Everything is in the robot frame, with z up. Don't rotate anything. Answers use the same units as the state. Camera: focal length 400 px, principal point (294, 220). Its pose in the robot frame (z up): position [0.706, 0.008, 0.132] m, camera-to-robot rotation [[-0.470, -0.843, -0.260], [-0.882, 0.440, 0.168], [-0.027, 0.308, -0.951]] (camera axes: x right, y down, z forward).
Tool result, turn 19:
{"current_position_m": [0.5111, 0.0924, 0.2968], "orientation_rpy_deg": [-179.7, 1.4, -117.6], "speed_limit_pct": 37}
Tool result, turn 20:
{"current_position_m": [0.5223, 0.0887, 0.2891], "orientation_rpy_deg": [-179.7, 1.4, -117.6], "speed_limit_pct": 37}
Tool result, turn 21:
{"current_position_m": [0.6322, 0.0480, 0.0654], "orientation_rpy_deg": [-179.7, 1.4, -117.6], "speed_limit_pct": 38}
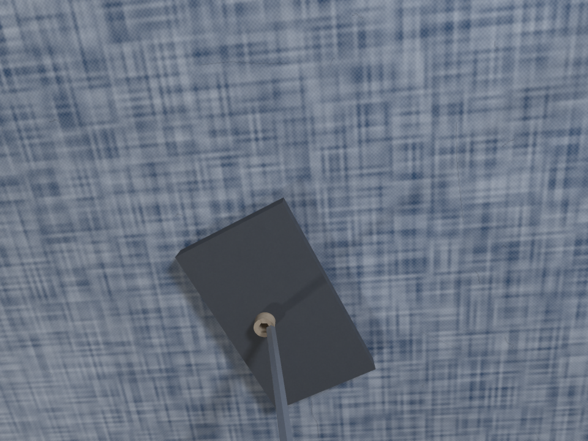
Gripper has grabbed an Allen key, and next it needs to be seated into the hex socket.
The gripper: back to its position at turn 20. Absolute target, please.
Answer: [0.5223, 0.0887, 0.2891]
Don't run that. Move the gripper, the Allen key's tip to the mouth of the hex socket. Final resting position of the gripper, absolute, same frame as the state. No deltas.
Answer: [0.6329, 0.0504, 0.0641]
